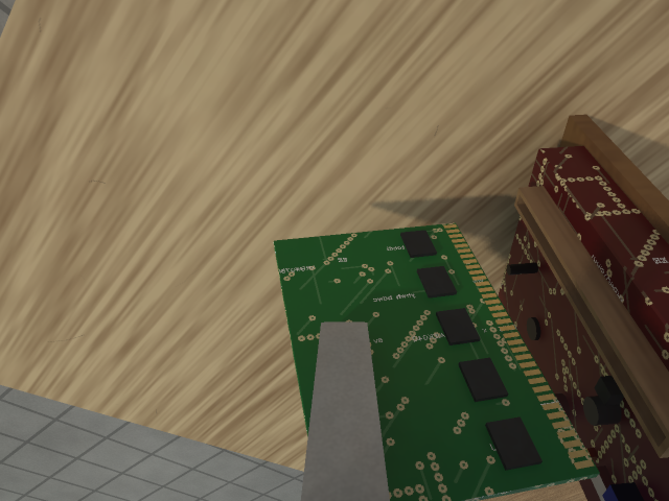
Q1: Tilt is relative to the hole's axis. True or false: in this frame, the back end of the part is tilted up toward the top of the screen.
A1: False
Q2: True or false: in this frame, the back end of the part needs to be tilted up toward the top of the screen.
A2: True
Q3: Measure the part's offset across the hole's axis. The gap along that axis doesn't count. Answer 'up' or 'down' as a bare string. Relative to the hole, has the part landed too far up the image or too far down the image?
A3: down
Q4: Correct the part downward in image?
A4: No
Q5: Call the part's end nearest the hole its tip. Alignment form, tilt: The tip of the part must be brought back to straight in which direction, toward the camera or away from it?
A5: The tip must be brought back 7° toward the camera.
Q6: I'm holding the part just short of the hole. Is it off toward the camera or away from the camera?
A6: It's off away from the camera.
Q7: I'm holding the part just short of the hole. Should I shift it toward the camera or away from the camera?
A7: I should shift it toward the camera.
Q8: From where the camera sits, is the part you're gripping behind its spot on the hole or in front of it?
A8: Behind
